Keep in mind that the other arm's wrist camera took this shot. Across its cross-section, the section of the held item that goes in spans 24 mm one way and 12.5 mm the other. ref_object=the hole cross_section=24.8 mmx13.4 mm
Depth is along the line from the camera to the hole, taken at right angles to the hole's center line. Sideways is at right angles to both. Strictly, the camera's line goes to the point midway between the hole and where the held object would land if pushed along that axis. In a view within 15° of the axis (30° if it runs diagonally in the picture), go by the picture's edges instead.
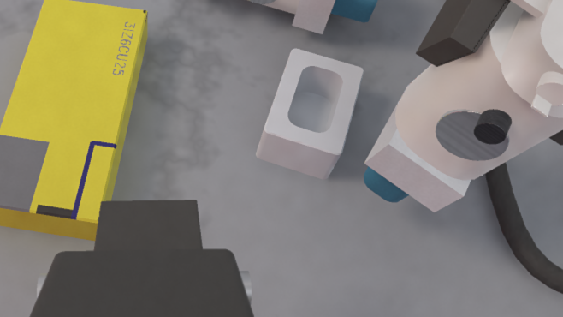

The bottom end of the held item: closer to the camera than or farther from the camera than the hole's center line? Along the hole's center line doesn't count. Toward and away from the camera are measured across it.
Closer
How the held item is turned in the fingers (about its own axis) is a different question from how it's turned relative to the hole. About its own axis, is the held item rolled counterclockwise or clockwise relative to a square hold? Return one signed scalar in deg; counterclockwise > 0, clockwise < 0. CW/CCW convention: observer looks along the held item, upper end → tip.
-3.2
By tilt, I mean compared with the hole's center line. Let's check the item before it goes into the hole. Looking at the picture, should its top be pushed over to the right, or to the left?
Left
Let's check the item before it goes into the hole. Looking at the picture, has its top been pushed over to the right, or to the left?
Right
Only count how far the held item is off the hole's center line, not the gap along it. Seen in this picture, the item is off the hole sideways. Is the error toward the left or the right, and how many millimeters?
Toward the right, 29.0 mm
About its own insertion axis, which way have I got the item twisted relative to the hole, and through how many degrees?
Clockwise, through 12.5 degrees.
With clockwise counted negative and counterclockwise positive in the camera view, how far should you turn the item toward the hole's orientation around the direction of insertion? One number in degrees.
+12.5°
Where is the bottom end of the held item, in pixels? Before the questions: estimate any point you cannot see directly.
[392, 166]
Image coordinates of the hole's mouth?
[315, 98]
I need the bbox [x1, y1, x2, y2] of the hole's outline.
[284, 62, 345, 136]
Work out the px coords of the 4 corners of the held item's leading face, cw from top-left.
[389, 127], [422, 151], [394, 207], [359, 182]
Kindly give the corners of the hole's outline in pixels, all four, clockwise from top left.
[304, 62], [345, 75], [327, 136], [284, 122]
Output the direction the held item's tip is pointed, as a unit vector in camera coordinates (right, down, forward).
[-0.22, 0.39, 0.90]
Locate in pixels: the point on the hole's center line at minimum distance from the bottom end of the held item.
[317, 94]
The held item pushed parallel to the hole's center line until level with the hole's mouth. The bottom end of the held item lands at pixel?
[389, 169]
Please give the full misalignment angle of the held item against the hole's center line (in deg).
12.7°
